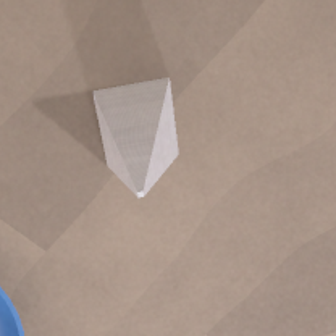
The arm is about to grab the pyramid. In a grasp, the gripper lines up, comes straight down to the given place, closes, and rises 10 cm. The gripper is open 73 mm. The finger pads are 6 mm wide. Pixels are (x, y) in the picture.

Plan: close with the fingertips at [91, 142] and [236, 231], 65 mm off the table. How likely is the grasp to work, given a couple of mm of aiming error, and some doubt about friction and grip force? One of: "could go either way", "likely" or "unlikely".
could go either way
